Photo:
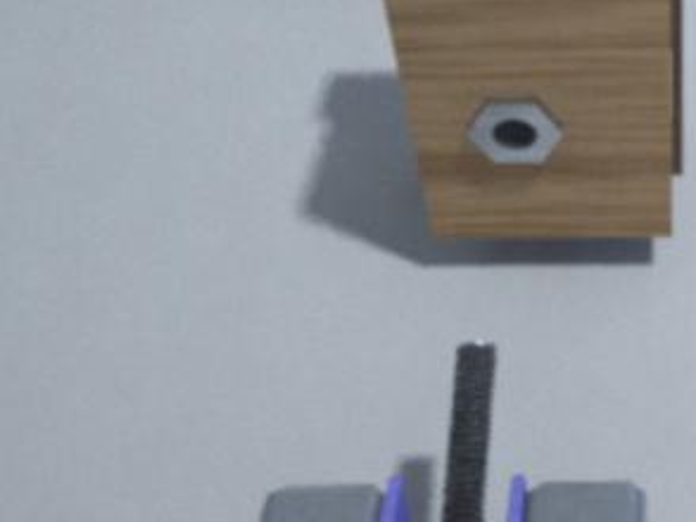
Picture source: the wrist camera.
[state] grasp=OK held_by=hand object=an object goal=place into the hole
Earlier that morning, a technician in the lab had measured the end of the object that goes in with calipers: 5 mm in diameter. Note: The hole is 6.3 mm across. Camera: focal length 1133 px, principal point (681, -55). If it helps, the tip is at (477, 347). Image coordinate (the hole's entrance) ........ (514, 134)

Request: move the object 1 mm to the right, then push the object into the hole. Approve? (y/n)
No. Tilt the object's back end 3.4° to the left and 16.5° toward the viewer, pivoting on its tip. Then make that move, and push it straight in.
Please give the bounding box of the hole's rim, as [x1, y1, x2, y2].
[491, 119, 537, 149]
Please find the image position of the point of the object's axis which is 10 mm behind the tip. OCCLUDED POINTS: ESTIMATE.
(469, 439)
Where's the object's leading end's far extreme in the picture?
(476, 353)
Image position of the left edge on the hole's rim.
(492, 131)
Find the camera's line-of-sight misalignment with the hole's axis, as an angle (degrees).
48.1
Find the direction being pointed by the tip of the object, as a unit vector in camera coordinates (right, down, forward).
[-0.01, -0.82, 0.57]
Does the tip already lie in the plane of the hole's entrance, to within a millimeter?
no
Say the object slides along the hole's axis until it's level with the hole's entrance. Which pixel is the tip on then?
(509, 133)
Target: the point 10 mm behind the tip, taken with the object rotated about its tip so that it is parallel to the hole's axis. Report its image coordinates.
(465, 429)
